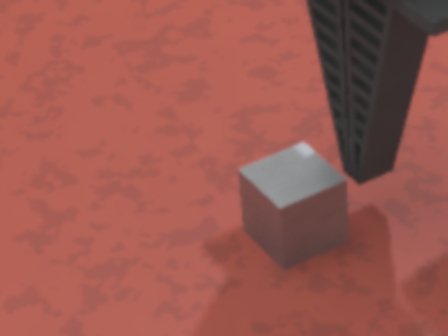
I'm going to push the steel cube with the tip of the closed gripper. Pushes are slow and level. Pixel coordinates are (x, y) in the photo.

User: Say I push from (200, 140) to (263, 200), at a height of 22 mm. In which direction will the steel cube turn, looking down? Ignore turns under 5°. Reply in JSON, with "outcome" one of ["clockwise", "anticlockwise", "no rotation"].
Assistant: {"outcome": "anticlockwise"}
